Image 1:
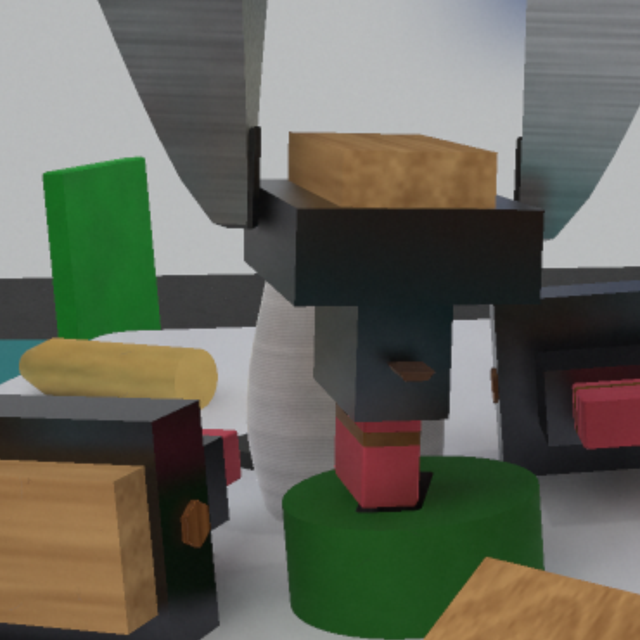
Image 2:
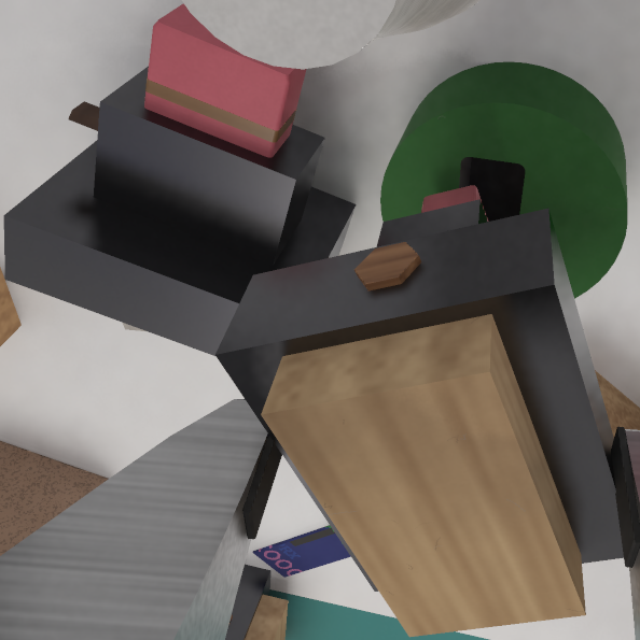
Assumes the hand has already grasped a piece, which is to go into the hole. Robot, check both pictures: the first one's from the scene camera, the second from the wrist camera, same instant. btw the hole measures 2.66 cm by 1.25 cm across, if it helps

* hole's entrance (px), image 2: [487, 218]

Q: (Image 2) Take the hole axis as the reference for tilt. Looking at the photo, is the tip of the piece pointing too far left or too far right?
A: It's pointing too far left.

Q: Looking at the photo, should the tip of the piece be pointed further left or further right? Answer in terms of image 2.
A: It should be pointed further right.
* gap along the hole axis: 2.0 mm
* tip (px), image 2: [468, 239]
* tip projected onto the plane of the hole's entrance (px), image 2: [469, 233]

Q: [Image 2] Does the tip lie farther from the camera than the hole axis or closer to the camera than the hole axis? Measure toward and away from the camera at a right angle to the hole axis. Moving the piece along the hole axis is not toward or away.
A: farther

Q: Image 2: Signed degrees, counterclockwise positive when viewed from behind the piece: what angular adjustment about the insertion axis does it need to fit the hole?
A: -21

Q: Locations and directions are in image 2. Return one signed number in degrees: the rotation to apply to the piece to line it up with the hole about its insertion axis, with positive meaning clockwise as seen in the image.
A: 21
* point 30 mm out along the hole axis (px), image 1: [384, 338]
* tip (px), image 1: [374, 488]
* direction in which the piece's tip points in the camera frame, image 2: [0.03, -0.57, 0.82]

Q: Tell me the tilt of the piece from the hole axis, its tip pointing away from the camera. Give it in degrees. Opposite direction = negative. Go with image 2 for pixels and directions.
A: 1
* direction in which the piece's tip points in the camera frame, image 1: [-0.03, 0.99, 0.12]

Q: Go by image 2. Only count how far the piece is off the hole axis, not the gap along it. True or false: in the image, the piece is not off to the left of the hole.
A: False

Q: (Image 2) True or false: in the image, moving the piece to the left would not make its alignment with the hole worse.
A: False

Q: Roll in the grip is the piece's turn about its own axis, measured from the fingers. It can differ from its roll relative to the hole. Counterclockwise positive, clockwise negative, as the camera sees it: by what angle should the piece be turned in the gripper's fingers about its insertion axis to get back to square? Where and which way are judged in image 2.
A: -21°

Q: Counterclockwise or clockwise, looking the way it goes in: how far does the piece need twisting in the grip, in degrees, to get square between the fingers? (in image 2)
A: clockwise, 21 degrees
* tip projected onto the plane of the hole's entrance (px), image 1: [375, 498]
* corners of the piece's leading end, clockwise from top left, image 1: [335, 472], [385, 470], [416, 505], [362, 507]
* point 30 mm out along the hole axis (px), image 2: [464, 314]
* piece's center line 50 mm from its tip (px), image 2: [451, 430]
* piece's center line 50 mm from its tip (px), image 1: [383, 227]

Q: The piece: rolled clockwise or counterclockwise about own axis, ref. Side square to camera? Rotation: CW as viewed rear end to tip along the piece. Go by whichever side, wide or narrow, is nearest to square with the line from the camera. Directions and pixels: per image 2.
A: counterclockwise
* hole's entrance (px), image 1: [395, 491]

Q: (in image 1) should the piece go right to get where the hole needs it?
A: yes

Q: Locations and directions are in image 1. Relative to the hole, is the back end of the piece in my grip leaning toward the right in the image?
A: Yes
